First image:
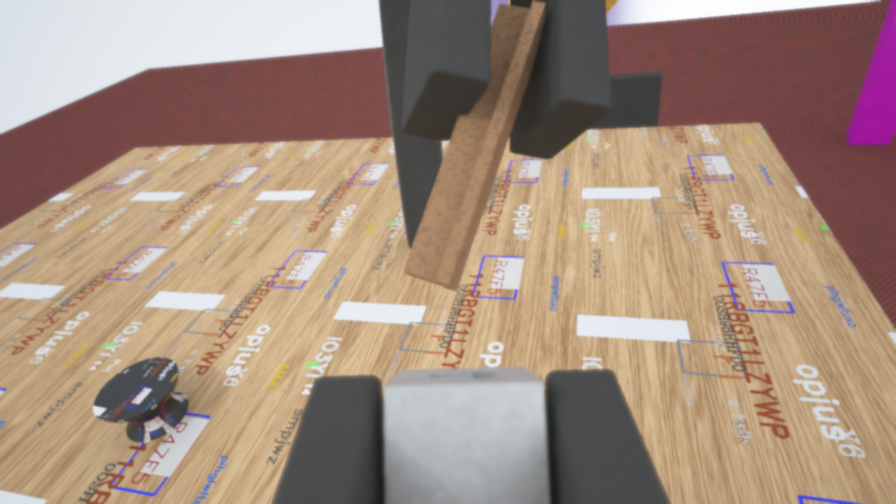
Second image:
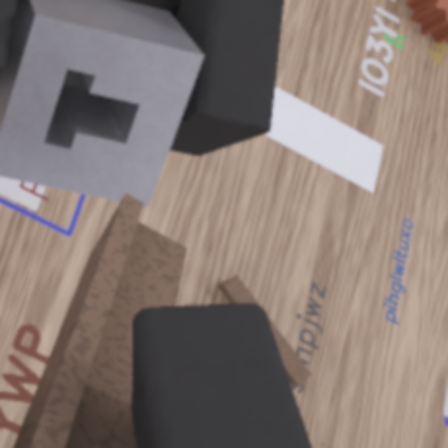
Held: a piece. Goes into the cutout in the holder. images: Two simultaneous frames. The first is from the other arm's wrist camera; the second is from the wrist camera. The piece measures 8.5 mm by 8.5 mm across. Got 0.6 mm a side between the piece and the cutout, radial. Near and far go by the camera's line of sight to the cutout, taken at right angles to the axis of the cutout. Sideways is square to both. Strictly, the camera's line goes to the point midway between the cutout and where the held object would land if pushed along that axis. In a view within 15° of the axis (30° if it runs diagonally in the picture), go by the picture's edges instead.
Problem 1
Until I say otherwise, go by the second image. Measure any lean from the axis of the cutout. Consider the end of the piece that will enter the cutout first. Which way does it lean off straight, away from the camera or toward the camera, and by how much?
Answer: Away from the camera, 11°
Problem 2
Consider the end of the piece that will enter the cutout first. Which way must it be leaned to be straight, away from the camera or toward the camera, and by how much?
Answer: Toward the camera, 11°
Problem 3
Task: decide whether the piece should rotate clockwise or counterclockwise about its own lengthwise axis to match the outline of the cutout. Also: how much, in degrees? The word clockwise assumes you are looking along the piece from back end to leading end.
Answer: counterclockwise, 9°
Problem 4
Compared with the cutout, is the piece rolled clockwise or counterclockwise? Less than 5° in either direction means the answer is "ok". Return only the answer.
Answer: clockwise
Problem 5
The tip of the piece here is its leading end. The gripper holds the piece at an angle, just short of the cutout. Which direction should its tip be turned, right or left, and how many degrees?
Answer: Left, 17 degrees
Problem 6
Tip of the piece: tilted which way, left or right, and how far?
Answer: 17° to the right
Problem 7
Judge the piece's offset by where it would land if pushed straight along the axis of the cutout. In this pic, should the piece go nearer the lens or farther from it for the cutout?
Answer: Nearer
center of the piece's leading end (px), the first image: [429, 280]
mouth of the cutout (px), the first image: [462, 375]
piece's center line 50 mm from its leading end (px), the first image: [519, 23]
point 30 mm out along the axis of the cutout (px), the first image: [456, 179]
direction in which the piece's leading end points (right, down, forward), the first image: [-0.33, 0.93, -0.16]
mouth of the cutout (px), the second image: [94, 115]
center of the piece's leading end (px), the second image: [142, 243]
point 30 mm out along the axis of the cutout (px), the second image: [152, 250]
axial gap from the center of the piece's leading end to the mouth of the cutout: 14.7 mm
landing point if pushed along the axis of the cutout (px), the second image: [116, 179]
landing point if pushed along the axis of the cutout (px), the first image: [431, 370]
